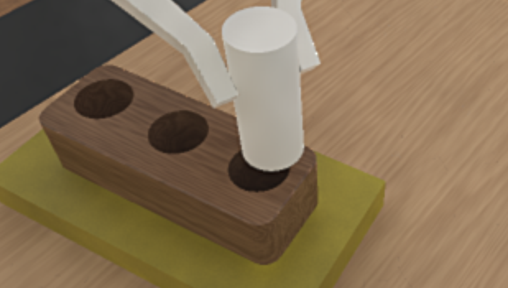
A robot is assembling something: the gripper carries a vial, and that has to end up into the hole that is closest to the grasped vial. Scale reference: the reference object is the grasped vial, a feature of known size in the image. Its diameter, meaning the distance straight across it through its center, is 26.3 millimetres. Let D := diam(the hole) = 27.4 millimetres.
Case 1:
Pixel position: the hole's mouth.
(259, 167)
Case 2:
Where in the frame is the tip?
(273, 148)
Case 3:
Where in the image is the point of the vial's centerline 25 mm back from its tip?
(268, 107)
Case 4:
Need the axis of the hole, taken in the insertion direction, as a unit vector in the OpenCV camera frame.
[-0.05, 0.66, 0.75]
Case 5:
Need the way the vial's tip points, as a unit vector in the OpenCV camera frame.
[-0.05, 0.66, 0.75]
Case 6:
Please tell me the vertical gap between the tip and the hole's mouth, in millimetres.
10
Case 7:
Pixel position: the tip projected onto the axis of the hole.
(257, 152)
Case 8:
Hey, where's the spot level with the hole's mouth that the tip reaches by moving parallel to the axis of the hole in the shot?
(275, 163)
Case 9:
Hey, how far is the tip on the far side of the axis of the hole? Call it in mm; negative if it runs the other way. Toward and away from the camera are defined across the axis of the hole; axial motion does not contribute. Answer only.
1
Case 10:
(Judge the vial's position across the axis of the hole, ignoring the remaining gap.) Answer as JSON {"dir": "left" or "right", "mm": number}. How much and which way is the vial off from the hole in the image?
{"dir": "right", "mm": 7}
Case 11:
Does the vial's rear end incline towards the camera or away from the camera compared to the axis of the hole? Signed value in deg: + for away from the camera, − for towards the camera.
0.0
